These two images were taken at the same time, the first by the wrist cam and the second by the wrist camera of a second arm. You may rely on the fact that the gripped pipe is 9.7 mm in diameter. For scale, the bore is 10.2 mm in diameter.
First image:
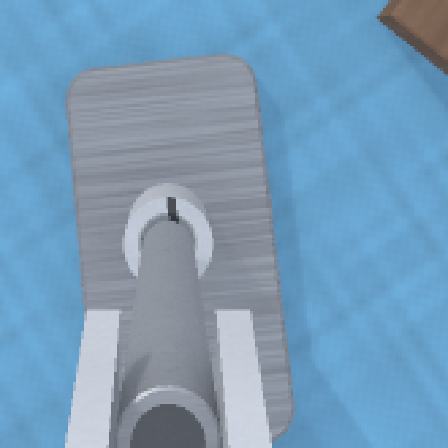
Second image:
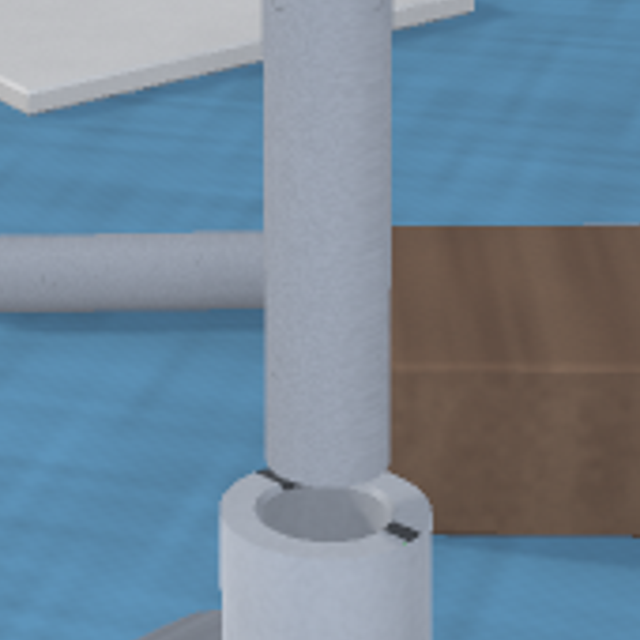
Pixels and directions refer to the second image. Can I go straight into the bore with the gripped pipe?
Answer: Yes. It's lined up and straight, so guide it straight in.
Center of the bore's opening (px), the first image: (168, 243)
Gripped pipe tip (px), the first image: (168, 248)
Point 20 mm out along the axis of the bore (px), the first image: (168, 259)
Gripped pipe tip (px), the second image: (327, 459)
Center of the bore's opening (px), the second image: (325, 508)
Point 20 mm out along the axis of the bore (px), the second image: (325, 279)
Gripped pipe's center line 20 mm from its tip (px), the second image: (327, 226)
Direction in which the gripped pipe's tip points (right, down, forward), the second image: [0.06, 0.94, 0.33]
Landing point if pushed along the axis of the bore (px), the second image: (327, 509)
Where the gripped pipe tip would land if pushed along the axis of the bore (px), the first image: (168, 245)

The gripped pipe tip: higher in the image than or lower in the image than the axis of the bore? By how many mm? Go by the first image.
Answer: 0.3 mm lower
